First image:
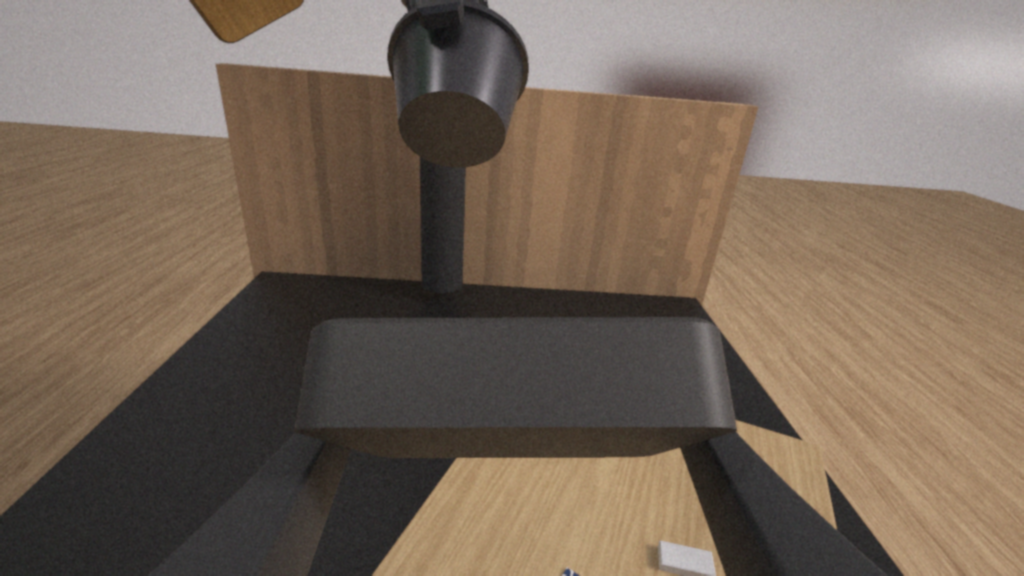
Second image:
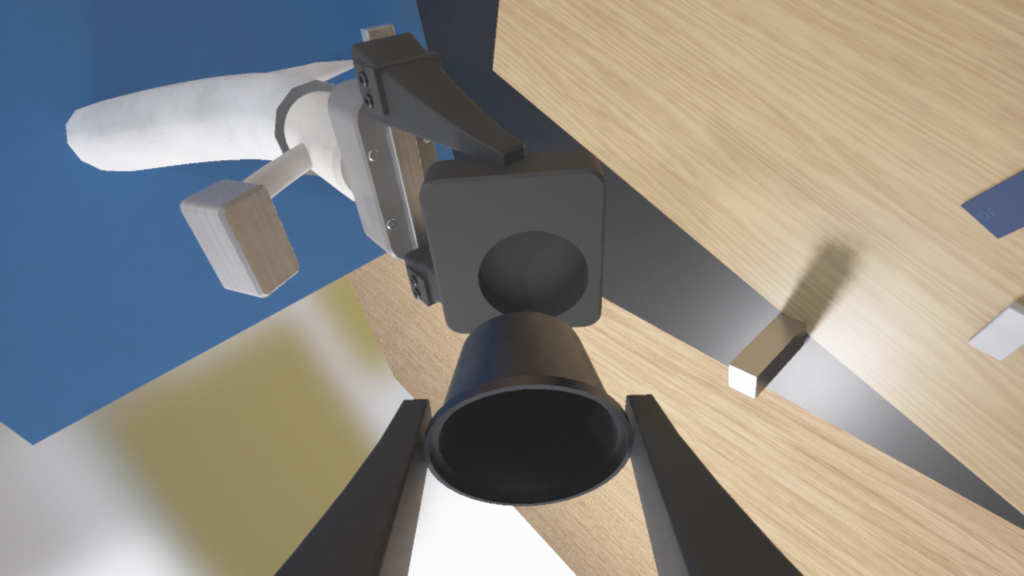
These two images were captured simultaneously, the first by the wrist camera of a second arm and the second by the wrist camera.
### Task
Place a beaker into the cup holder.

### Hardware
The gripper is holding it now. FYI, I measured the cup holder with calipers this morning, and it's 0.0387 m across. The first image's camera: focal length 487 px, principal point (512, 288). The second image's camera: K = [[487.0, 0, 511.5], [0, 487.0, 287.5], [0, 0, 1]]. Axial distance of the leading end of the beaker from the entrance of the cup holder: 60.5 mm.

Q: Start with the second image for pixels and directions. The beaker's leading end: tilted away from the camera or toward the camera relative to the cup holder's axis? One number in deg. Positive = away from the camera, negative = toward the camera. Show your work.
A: Leading end at (522, 357)
20 mm back along its center line: (527, 434)
If it were straight, that would be at (523, 432)
The difference has a component of 1.6 px away from the camera
At about 3.24 px/mm, that's 1.6 / 3.24 = 0.5 mm
Its rear end leans asin(0.5 / 20) = 1° that way, so its leading end points toward the camera
=> -1
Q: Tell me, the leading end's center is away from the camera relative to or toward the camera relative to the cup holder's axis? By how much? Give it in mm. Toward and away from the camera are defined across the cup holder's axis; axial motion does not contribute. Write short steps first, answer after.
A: The second image: leading end at (522, 357), cup holder at (533, 279)
The first image: leading end at (452, 132), cup holder at (548, 369)
Let g be the gap along the axis, d the offset away from the second image's camera, and s the offset to the right in the second image
s ≈ -3.9 mm
In the second image it looks 17.3 mm out along the axis: 0.59 g + 0.81 d + 0.02 s = 17.3
In the first image it looks 60.0 mm out along the axis: 0.97 g - 0.01 d - 0.23 s = 60.0
Solving: g = 60.7 mm, d = -22.8 mm
=> Toward, 22.8 mm
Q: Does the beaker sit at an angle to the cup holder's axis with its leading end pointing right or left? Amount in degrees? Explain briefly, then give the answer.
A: Leading end at (522, 357)
20 mm back along its center line: (527, 434)
If it were straight, that would be at (523, 432)
The difference has a component of 4.2 px right
At about 5.25 px/mm, that's 4.2 / 5.25 = 0.8 mm
Its rear end leans asin(0.8 / 20) = 2° that way, so its leading end points left
=> Left, 2°
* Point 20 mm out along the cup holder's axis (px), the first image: (545, 283)
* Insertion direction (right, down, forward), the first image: [0.00, 0.92, -0.39]
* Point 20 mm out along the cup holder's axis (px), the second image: (535, 316)
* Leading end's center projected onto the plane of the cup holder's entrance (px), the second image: (519, 222)
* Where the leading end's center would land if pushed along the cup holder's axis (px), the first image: (438, 366)
